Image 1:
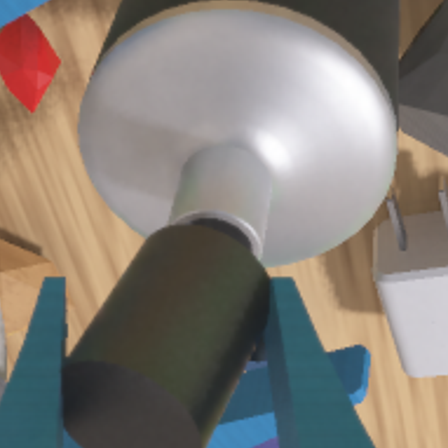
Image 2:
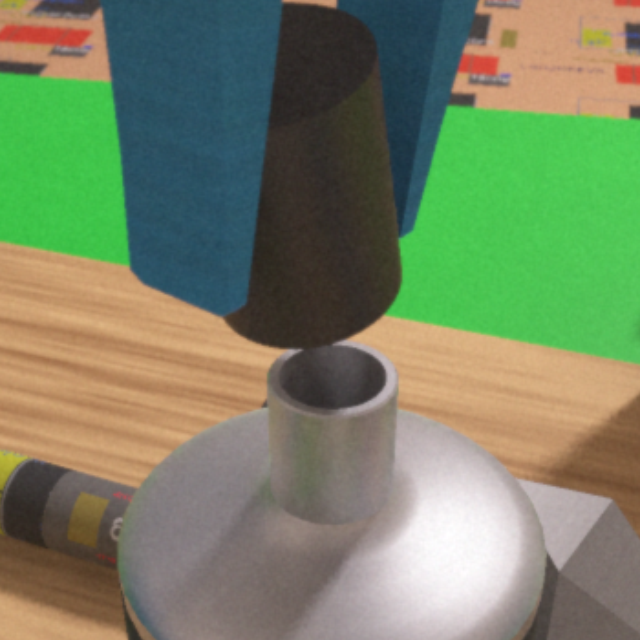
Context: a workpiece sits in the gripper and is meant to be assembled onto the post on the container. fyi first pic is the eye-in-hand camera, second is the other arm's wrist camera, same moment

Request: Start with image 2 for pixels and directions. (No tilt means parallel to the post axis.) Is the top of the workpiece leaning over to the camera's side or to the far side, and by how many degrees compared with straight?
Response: To the camera's side, 10 degrees.
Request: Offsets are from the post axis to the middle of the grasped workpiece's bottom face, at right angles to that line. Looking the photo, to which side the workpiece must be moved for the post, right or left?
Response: Right
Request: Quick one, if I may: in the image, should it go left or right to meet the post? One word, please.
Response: right
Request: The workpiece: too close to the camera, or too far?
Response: Too far
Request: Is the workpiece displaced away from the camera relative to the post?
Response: Yes
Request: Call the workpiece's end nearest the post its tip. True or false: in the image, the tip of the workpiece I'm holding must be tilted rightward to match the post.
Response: False
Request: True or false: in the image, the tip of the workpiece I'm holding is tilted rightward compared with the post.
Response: True
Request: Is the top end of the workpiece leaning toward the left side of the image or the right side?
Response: Left side
